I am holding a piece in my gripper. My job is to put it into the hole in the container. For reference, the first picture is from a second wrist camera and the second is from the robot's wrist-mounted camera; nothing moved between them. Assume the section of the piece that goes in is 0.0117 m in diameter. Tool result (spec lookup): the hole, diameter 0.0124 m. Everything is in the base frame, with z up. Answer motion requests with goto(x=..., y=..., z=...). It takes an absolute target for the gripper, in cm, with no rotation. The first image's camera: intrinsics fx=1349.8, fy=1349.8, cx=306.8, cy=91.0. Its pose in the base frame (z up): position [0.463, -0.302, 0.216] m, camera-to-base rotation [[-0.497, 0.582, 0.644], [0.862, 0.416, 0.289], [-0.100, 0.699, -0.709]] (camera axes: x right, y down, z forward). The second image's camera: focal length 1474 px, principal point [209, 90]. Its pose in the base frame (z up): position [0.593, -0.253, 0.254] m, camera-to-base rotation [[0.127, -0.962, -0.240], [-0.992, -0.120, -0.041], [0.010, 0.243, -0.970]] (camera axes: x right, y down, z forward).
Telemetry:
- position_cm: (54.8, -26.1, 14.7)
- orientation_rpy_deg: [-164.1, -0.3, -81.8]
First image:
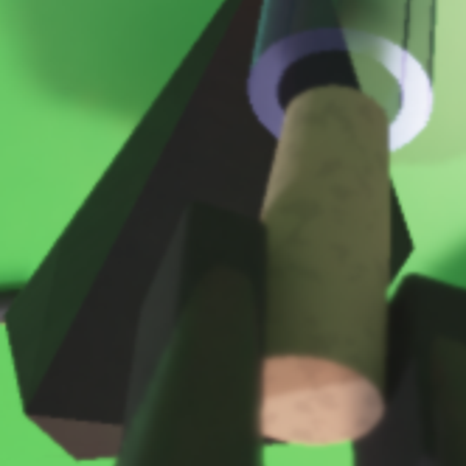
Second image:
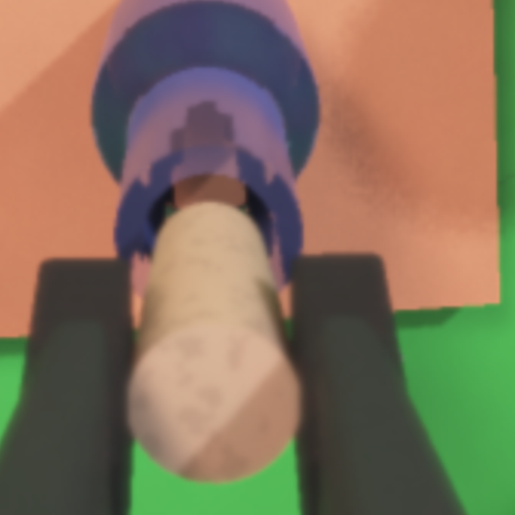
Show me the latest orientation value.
[-164.1, -0.3, -81.8]

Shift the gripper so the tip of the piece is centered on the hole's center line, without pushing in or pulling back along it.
goto(x=54.8, y=-26.1, z=14.7)

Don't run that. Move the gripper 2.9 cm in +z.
goto(x=54.8, y=-26.1, z=17.6)
